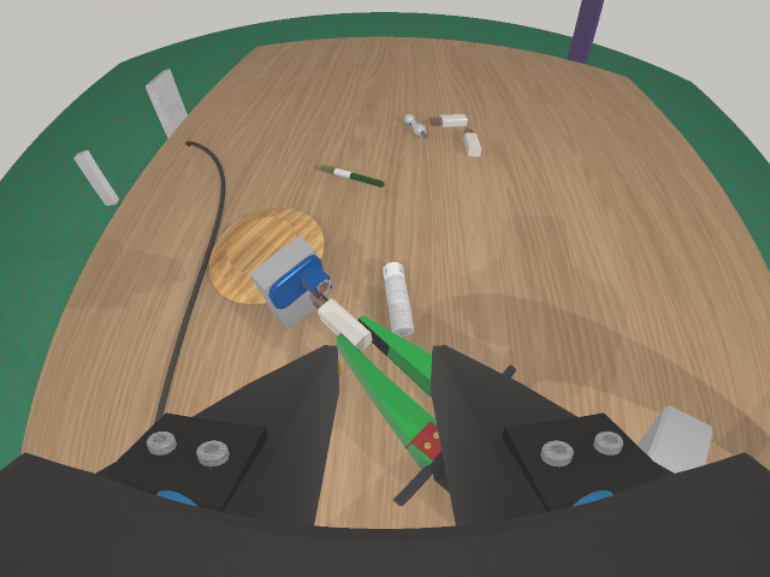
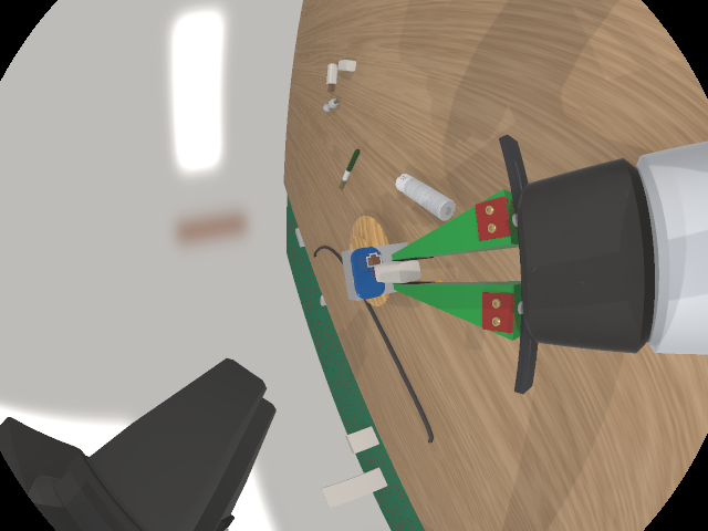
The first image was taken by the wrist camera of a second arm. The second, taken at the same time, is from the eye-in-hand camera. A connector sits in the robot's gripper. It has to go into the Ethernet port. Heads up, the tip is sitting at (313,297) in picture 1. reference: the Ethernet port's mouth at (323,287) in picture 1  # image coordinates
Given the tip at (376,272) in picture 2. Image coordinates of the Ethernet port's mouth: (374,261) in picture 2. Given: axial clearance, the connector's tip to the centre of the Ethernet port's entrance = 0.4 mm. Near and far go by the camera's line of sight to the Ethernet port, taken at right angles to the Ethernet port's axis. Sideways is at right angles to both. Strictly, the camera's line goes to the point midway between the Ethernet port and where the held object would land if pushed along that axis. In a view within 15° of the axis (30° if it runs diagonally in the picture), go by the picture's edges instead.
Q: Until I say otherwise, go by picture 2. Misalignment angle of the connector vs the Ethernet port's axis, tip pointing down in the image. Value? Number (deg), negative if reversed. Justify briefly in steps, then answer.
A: Tip at (376,272)
50 mm back along its center line: (407,271)
If it were straight, that would be at (409,270)
The difference has a component of 0.5 px down in the image
At about 1.45 px/mm, that's 0.5 / 1.45 = 0.3 mm
Its rear end leans asin(0.3 / 50) = 0° that way
Answer: 0
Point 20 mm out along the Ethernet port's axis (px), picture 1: (341,304)
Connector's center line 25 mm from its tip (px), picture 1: (336,318)
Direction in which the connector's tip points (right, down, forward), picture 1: [-0.72, -0.56, 0.41]
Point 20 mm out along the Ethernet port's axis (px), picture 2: (385,259)
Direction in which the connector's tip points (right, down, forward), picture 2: [-0.33, 0.04, 0.94]
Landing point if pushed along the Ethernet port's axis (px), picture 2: (376,272)
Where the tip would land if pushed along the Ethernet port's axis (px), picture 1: (313,296)
